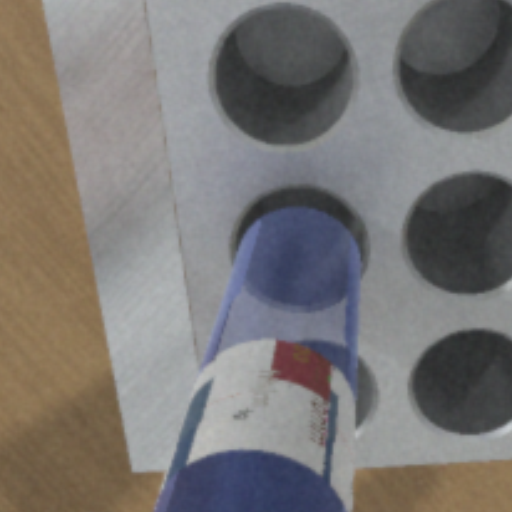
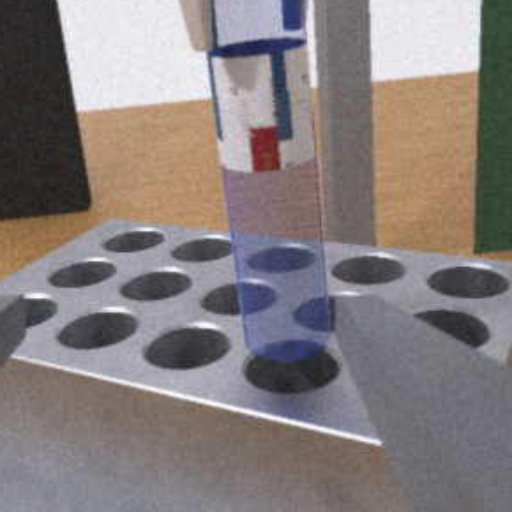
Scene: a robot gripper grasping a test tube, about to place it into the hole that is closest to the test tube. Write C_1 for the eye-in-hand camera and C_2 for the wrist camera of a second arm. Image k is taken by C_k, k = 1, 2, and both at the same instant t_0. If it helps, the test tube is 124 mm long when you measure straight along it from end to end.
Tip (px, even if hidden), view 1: (299, 263)
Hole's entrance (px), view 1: (299, 250)
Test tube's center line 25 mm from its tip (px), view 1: (290, 314)
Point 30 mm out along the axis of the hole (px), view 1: (296, 308)
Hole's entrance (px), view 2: (291, 365)
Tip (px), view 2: (287, 339)
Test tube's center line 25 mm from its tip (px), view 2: (280, 269)
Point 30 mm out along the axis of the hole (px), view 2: (285, 281)
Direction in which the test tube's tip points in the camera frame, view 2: [0.12, 0.91, 0.39]
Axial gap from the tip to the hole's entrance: 9.3 mm
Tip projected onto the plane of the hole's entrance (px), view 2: (289, 364)
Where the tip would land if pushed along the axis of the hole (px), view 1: (300, 247)

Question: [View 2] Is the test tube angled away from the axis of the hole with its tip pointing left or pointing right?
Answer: Right

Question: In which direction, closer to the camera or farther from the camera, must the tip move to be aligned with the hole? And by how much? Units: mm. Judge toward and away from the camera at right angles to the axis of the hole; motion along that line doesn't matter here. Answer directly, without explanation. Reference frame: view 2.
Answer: 0.5 mm closer

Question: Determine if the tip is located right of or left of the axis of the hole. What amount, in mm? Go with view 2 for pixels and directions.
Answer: 0.6 mm left

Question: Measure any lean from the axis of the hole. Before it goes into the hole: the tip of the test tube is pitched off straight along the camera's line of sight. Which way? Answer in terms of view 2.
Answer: Away from the lens

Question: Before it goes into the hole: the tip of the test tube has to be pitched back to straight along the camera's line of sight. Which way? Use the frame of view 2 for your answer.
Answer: Toward the lens

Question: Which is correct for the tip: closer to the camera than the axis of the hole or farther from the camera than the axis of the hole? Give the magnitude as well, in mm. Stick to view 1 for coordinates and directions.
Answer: 0.8 mm closer
